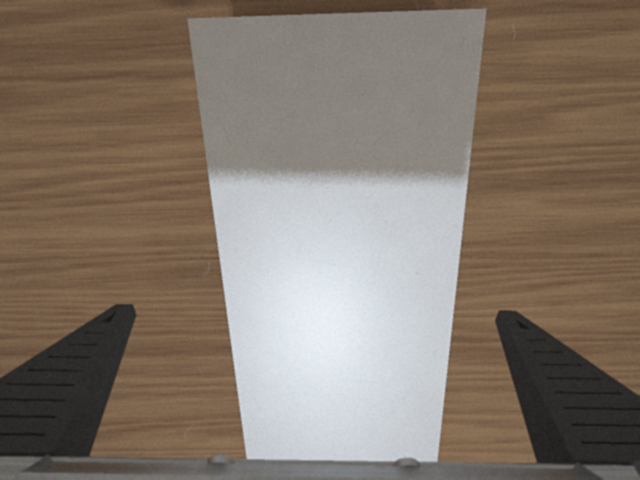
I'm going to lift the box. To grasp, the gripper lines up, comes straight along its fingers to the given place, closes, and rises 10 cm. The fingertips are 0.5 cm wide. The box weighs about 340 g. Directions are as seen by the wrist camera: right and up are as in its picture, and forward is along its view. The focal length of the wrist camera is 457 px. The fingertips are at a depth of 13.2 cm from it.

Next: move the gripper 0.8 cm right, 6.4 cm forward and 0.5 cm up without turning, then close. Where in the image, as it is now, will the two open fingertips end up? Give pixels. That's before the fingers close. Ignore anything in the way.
[213, 275] and [457, 280]

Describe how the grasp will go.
It's held firmly, and lifts cleanly.
